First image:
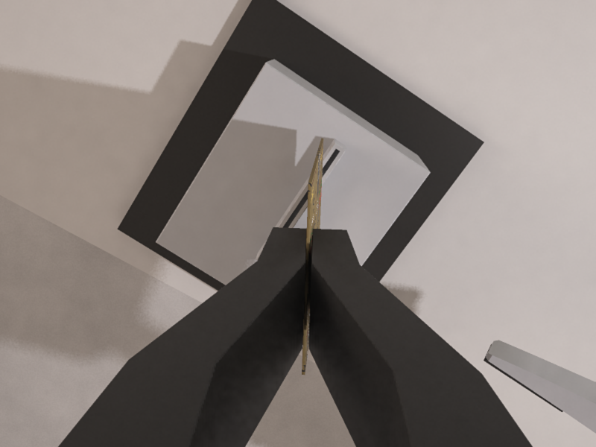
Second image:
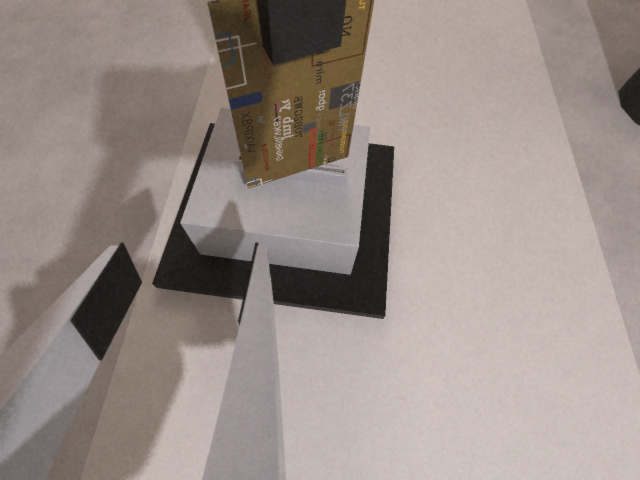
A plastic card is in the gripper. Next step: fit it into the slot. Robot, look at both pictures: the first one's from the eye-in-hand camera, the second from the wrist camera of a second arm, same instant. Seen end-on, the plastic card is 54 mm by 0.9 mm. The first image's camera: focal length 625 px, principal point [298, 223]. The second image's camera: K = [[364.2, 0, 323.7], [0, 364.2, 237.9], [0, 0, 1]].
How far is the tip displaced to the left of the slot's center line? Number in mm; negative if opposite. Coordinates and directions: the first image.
-8.0

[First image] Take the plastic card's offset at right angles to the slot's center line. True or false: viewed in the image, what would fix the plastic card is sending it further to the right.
False

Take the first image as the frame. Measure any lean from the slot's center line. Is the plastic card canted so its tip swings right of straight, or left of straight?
Right

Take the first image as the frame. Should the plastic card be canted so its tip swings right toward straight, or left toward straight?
Left

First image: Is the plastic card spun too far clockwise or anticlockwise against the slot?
anticlockwise

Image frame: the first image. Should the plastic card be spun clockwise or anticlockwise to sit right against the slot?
clockwise

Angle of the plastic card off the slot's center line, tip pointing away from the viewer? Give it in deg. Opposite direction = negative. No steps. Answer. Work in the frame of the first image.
1

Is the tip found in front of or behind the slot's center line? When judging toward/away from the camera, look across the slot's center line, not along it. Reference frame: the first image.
in front

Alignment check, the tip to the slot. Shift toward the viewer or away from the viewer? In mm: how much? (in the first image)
1.9 mm away
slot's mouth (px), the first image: [299, 206]
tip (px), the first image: [319, 206]
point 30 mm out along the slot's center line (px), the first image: [295, 228]
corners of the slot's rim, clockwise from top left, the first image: [335, 149], [339, 152], [265, 260], [261, 257]
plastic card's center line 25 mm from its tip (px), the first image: [316, 222]
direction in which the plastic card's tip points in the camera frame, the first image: [0.07, -0.26, 0.96]
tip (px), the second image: [299, 171]
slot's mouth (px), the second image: [291, 164]
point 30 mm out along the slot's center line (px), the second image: [288, 122]
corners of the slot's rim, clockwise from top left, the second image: [240, 156], [343, 169], [343, 172], [239, 159]
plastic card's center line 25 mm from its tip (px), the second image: [299, 135]
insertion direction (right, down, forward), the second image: [-0.04, 0.45, 0.89]
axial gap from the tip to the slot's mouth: 3.3 mm
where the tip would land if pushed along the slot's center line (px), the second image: [299, 175]
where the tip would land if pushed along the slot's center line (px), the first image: [319, 204]

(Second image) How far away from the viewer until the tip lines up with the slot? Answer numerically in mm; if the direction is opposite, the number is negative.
7.2

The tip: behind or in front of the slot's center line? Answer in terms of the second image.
in front

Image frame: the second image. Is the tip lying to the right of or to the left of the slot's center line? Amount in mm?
3.9 mm right

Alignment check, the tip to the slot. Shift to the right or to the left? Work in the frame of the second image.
left
